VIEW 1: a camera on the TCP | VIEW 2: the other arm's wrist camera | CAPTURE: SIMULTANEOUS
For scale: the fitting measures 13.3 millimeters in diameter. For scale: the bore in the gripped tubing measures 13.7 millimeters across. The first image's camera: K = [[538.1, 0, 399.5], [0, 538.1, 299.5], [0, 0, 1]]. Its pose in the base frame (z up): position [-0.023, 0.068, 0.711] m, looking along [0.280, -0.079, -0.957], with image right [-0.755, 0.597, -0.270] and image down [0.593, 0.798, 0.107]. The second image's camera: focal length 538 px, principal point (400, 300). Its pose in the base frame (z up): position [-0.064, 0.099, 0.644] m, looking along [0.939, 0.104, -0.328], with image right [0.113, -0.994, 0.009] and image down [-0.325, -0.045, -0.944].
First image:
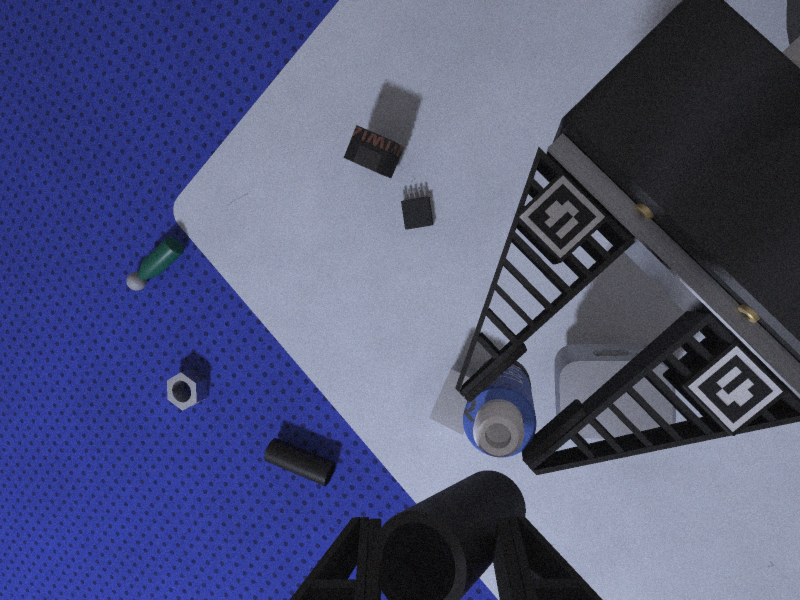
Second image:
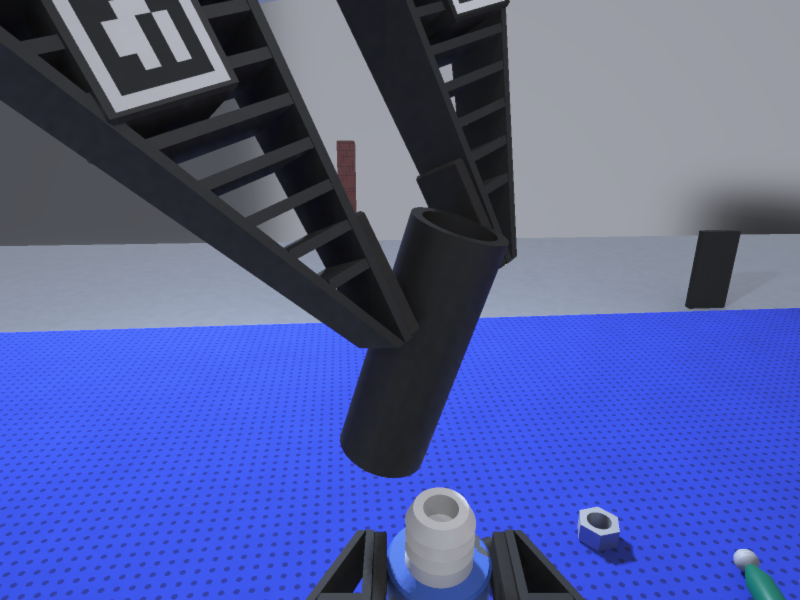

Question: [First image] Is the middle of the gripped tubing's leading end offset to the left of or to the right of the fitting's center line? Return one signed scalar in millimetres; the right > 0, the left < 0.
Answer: -0.2

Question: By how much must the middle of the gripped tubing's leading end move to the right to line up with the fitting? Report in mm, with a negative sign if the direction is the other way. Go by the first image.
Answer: 0.2

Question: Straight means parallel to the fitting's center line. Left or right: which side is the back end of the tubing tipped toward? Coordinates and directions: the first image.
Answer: Left

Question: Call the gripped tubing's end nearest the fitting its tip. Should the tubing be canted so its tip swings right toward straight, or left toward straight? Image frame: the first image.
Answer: Left

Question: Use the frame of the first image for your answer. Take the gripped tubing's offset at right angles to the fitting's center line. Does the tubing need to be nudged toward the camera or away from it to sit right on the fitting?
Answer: Toward it

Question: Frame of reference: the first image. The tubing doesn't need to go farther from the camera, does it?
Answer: No, it doesn't.

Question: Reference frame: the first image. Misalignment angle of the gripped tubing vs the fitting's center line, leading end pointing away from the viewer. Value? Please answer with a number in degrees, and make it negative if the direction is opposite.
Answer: 10

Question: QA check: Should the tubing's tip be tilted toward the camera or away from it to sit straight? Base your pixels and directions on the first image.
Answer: The tip should be tilted 10° toward the camera.
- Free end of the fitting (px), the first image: (498, 436)
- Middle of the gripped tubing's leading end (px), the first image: (491, 505)
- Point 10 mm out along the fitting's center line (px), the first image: (497, 448)
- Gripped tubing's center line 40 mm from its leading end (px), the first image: (435, 549)
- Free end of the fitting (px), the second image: (441, 507)
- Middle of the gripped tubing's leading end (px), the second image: (381, 448)
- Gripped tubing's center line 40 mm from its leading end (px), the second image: (443, 271)
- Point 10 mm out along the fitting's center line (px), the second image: (442, 465)
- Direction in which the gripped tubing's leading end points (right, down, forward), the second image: [-0.29, 0.89, 0.36]
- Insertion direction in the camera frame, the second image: [0.00, 0.91, 0.41]
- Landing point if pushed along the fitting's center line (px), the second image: (381, 459)
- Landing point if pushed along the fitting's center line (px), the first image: (491, 501)
